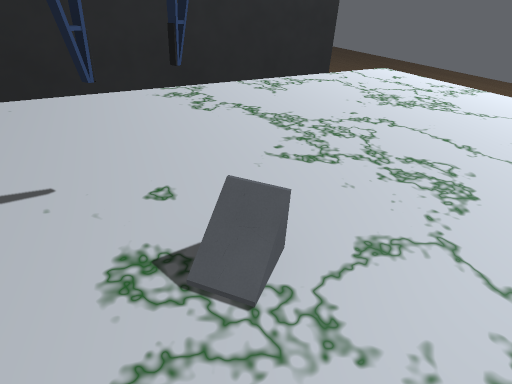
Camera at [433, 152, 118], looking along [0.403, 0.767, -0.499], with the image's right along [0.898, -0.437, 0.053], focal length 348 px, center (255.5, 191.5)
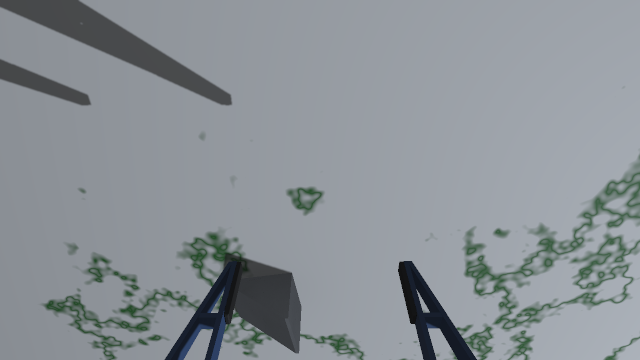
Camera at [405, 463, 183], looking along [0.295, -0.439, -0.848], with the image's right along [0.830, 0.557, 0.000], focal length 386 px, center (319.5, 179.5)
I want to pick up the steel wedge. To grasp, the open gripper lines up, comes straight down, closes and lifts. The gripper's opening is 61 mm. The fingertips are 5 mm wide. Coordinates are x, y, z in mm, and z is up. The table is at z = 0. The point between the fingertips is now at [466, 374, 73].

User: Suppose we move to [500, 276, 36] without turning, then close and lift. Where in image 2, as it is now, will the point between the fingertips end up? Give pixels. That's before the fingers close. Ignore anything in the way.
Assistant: [277, 342]

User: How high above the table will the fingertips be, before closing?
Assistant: 36 mm

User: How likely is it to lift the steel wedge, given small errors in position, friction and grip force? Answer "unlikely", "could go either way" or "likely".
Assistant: unlikely

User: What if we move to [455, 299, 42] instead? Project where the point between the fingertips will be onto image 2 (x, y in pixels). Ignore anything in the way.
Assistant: [225, 299]

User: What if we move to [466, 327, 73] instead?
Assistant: [262, 329]

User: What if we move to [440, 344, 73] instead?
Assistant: [226, 283]

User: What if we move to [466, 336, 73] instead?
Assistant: [272, 317]

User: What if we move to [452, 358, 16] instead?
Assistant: [282, 194]

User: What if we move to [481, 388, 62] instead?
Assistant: [370, 241]

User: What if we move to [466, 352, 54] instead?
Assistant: [294, 263]
